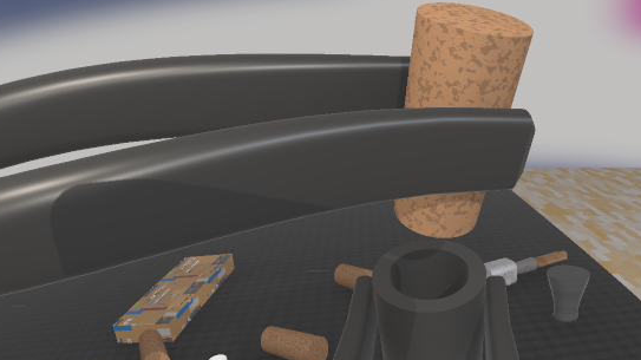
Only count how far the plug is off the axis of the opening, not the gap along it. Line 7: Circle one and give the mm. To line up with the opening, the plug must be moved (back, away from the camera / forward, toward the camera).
Back, away from the camera, 6 mm
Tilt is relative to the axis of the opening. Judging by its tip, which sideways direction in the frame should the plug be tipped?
Right
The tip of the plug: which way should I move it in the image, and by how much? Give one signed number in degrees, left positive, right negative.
-10°
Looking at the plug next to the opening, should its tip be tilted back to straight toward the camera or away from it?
Its tip should be tilted back toward the camera.
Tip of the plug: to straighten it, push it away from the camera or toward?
Toward
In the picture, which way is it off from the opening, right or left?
right
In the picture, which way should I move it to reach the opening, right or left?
left
